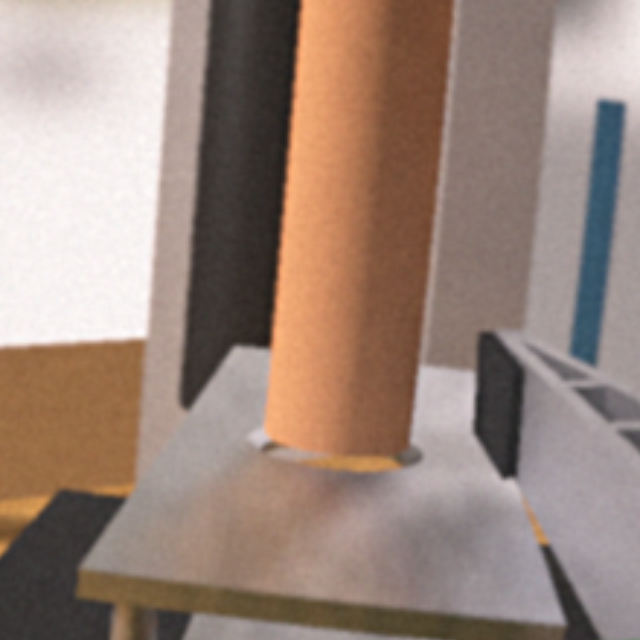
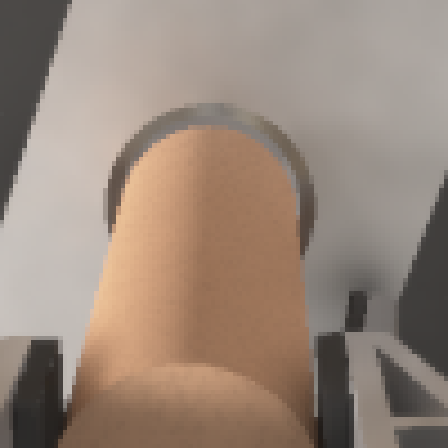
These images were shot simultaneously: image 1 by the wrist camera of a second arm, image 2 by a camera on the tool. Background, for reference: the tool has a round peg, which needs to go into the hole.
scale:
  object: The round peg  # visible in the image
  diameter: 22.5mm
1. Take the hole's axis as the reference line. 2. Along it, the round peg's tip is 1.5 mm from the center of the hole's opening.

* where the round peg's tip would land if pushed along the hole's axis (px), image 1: (336, 446)
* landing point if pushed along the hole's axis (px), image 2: (209, 210)
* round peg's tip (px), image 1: (337, 437)
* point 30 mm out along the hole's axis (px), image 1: (356, 252)
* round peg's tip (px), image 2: (208, 213)
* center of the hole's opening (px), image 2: (210, 208)
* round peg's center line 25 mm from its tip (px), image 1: (354, 275)
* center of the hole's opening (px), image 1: (336, 445)
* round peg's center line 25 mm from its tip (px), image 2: (205, 260)
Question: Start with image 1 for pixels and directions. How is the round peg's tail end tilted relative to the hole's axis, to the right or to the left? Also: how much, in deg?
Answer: 0 degrees
